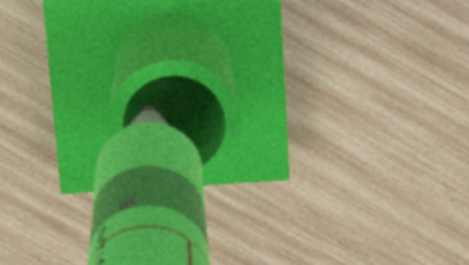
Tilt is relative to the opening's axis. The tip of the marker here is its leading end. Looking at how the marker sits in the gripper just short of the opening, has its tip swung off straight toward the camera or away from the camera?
Its tip has swung 8° toward the camera.
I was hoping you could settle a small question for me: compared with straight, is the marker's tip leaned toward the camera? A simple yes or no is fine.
Yes
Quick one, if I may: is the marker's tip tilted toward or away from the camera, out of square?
Toward
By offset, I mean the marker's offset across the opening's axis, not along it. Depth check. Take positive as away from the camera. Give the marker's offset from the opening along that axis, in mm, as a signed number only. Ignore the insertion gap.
-4.5
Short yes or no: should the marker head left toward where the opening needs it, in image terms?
No
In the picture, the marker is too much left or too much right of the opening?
Too much left
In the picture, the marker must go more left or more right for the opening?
More right
